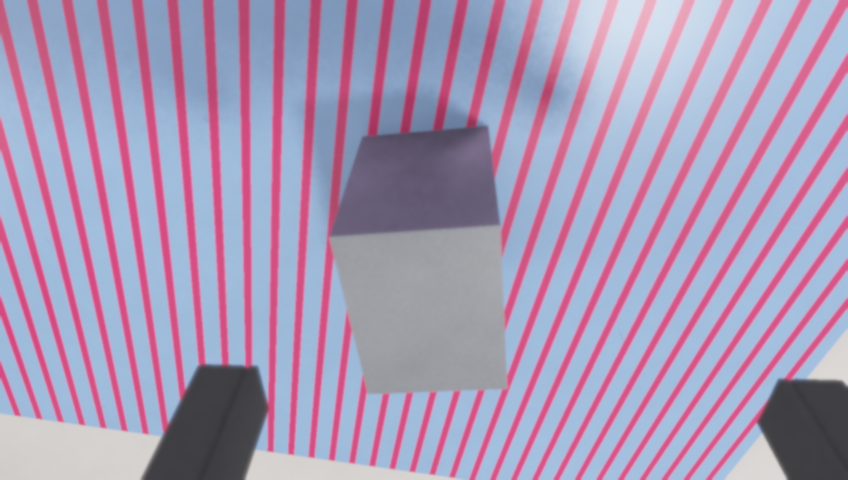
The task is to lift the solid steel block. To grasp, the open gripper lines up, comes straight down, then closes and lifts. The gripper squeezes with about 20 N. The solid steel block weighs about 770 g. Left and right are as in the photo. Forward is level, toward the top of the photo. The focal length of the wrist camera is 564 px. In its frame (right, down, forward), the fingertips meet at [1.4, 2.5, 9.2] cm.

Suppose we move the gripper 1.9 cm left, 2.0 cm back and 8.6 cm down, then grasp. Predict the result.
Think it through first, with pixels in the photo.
Open fingertips: [292, 213] and [554, 216]
Their height above the table: 0.5 cm
Way in: clear.
The fingers overlap it by 4.8 cm from their tips.
Width at the pads: 3.7 cm
Once gripped, the pads press on it head-on.
Weight: about 770 g
Center of mass: [430, 255], 0.1 cm horizontally from the middle of where it's gripped
The pads can hold that.
Answer: It's held firmly, and lifts cleanly.

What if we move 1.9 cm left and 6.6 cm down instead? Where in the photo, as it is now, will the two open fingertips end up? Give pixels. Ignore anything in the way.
[263, 188] and [573, 191]

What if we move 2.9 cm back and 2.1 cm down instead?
[311, 401] and [676, 411]
